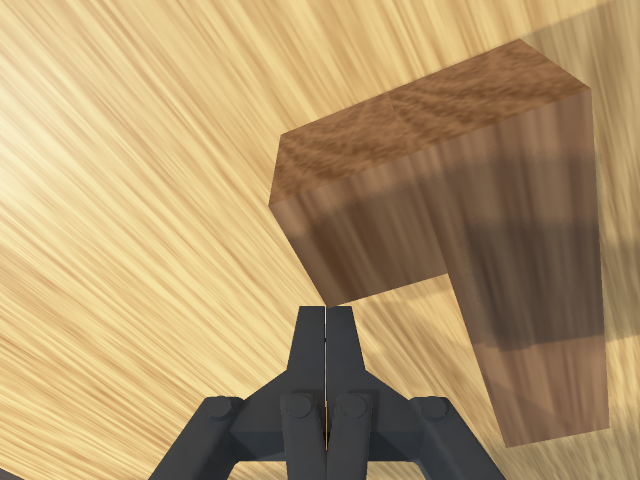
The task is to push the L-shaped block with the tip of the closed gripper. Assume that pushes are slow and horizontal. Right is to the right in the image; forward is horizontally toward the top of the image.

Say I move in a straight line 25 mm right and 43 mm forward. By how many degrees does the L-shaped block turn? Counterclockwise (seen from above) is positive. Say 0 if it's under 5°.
-36
